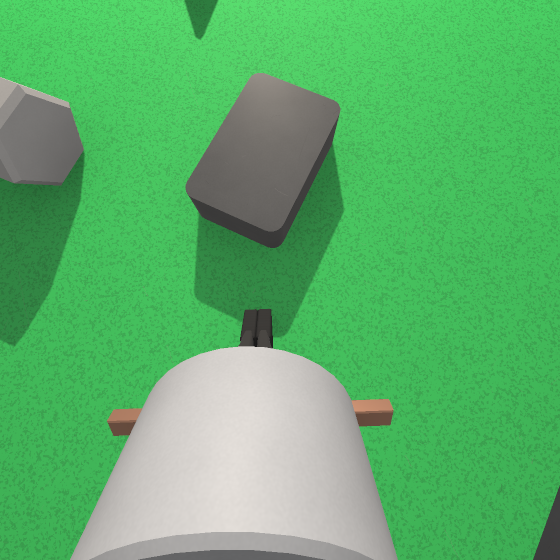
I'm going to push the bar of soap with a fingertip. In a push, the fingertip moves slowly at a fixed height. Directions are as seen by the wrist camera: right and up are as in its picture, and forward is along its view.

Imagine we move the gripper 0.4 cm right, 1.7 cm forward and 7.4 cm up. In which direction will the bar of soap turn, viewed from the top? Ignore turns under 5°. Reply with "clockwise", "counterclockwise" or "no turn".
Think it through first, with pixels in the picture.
The push goes from (259, 323) to (266, 201).
In the picture, it goes mostly up.
The center of mass is at (266, 161).
The push's line passes through the center of mass.
Pushing up, through the center of mass, slides it with almost no turn.
Answer: no turn

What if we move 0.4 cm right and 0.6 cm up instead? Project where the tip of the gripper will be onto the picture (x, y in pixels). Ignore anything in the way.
(266, 312)
